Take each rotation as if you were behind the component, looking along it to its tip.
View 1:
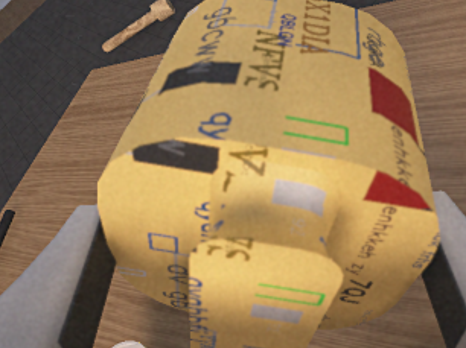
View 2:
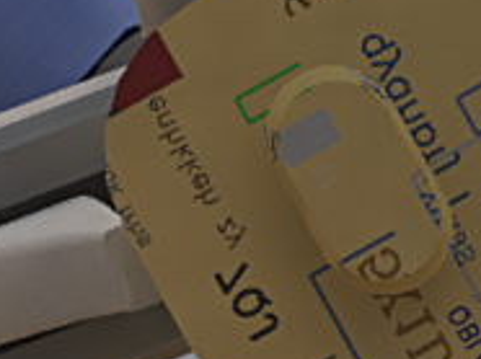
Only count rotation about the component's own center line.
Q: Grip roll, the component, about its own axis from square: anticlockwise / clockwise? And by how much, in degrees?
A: 8° clockwise
